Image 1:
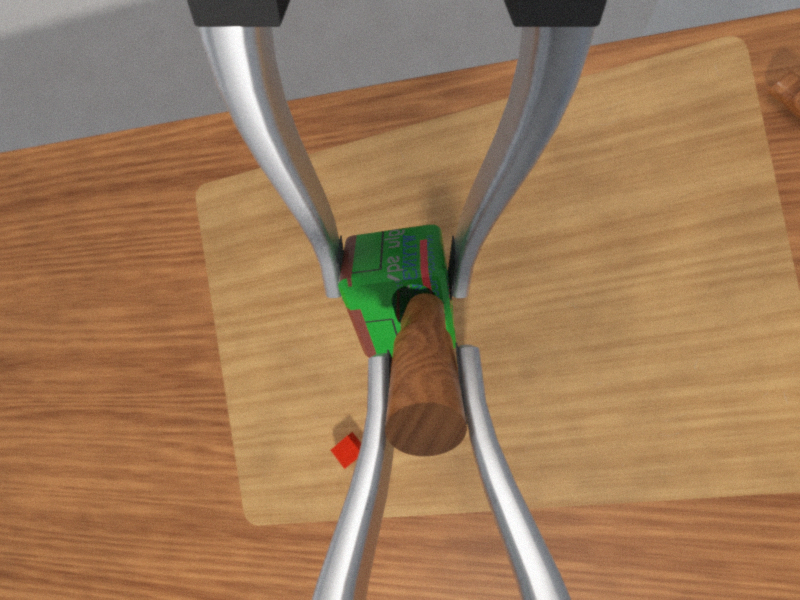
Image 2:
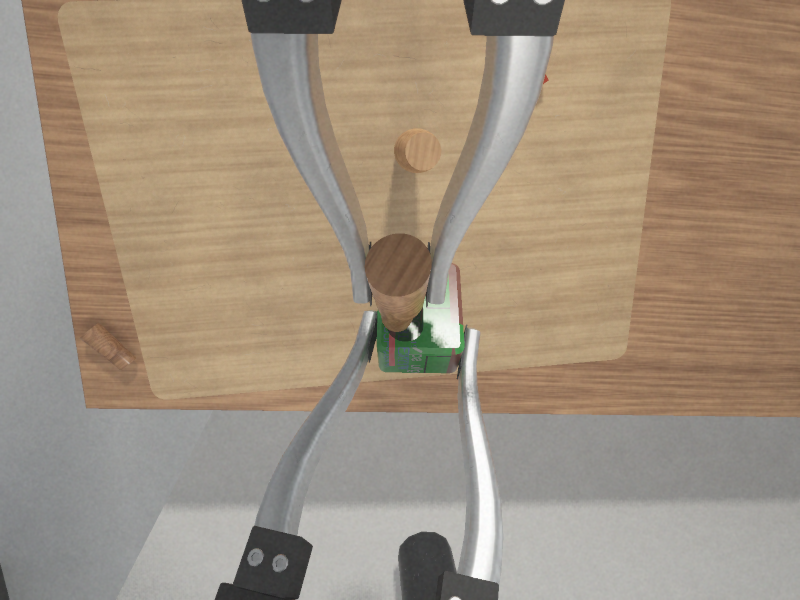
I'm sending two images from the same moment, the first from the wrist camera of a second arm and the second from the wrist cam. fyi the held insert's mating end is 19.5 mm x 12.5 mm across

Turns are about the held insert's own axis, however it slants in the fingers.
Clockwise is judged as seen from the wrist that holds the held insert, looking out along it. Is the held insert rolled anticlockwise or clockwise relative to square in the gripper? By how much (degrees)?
Clockwise, 28 degrees

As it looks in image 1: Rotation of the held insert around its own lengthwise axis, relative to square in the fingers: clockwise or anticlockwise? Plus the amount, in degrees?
Clockwise, 28 degrees

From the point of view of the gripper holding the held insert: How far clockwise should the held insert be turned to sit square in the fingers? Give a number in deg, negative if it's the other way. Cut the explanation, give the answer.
-28
